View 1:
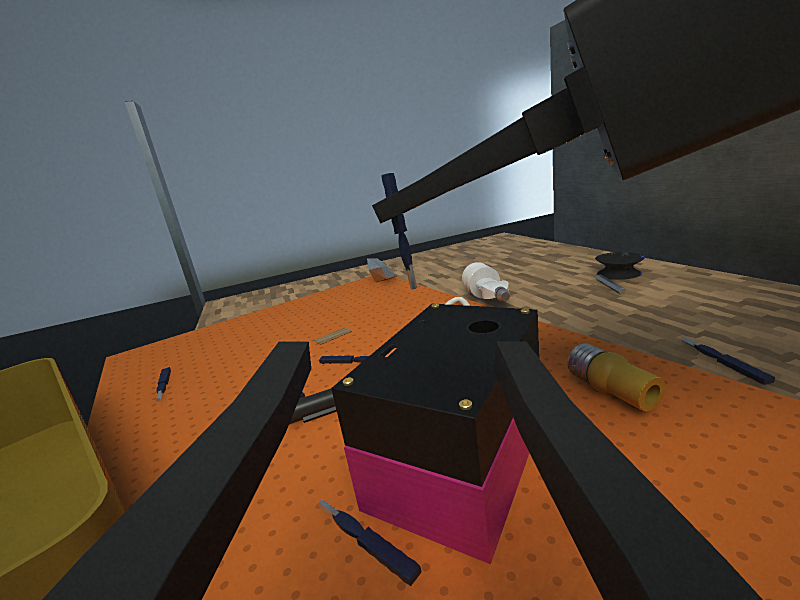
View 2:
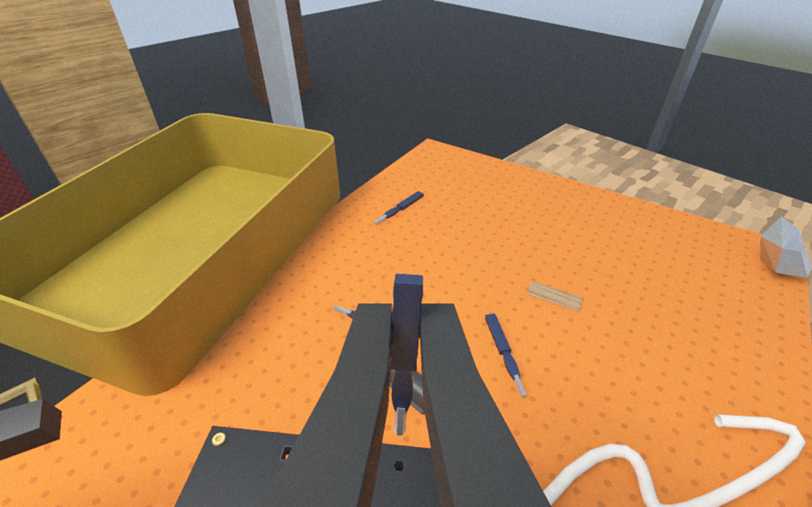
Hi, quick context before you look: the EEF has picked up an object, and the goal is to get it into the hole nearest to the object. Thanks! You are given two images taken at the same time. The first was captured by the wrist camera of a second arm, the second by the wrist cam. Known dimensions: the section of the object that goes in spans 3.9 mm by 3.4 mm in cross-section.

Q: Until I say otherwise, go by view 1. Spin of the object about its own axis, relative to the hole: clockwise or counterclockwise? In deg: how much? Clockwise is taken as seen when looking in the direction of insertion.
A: Counterclockwise, 3°

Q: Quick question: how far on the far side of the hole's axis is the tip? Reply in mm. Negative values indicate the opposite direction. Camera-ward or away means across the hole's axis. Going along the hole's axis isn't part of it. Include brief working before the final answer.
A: View 1: tip at [414, 288], hole at [422, 321]
View 2: tip at [399, 431], hole at [399, 465]
Let g be the gap along the axis, d the offset away from view 1's camera, and s the offset to the right in view 1
s ≈ -2.0 mm
In view 1 it looks 19.0 mm out along the axis: 0.92 g + 0.39 d = 19.0
In view 2 it looks 0.4 mm across the axis (right is positive): 0.92 d + 0.38 s = 0.4
Solving: g = 20.1 mm, d = 1.3 mm
So: 1.3

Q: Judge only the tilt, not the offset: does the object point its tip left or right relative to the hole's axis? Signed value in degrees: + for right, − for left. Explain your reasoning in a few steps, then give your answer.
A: Tip at [414, 288]
50 mm back along its center line: [393, 199]
If it were straight, that would be at [400, 198]
The difference has a component of 7.7 px left
At about 1.9 px/mm, that's 7.7 / 1.9 = 4.1 mm
Its rear end leans asin(4.1 / 50) = 5° that way, so its tip points right
So: 5

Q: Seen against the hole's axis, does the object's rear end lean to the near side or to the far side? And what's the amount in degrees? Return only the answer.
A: Far side, 5°
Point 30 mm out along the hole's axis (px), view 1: [415, 271]
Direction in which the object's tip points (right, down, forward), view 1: [0.23, 0.94, 0.24]
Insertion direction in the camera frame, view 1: [0.15, 0.94, 0.32]
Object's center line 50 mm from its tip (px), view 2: [406, 318]
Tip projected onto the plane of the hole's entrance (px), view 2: [400, 458]
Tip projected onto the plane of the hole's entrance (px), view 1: [418, 321]

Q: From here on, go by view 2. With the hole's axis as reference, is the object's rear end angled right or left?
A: Right

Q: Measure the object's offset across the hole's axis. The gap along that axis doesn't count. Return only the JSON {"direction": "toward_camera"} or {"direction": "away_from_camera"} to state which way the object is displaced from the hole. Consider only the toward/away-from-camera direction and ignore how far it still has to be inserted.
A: {"direction": "away_from_camera"}
